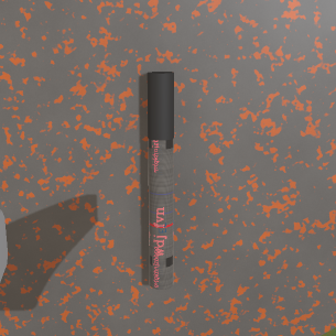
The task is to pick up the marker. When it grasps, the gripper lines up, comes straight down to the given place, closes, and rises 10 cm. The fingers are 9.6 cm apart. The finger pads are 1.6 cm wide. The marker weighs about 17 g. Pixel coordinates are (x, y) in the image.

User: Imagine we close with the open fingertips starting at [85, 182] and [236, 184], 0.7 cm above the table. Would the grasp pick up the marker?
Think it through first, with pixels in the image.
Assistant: Way in: clear.
The fingers overlap it by 0.9 cm from their tips.
Width at the pads: 1.6 cm
Once gripped, the pads press on it head-on.
Weight: about 17 g
Center of mass: [161, 183], 0.1 cm horizontally from the middle of where it's gripped
The pads can hold that.
Answer: Yes.
